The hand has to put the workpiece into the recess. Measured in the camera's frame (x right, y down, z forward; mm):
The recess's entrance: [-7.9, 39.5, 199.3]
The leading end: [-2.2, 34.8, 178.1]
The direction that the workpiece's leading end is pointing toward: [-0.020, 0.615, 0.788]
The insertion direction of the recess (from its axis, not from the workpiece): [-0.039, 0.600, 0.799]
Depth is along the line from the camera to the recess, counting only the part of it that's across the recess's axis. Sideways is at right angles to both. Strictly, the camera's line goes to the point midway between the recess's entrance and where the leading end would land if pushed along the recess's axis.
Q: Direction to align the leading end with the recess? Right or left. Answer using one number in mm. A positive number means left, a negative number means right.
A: 5.1
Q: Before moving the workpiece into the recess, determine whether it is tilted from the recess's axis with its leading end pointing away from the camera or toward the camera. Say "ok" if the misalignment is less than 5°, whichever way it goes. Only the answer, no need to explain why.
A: ok
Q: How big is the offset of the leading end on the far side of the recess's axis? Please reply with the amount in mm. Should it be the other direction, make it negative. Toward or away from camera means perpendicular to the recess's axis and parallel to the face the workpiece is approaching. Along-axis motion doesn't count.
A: -8.9
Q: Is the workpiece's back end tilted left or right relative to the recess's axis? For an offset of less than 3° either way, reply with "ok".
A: ok
